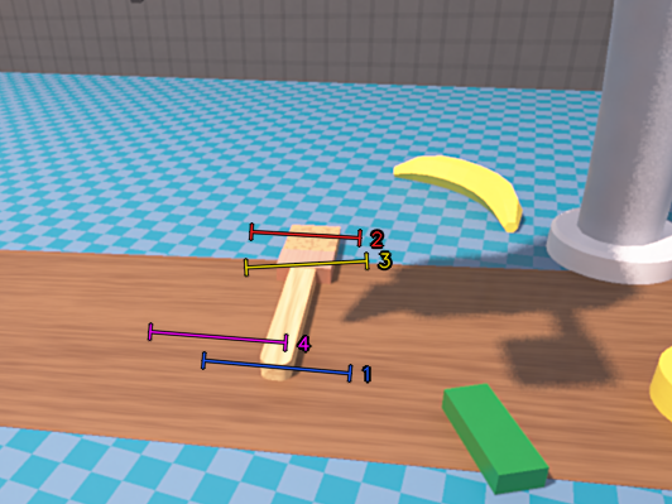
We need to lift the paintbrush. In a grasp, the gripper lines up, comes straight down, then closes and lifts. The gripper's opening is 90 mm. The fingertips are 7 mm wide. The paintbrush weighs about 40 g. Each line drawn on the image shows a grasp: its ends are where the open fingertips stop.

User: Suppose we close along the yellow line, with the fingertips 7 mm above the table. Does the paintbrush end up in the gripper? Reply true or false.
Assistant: true
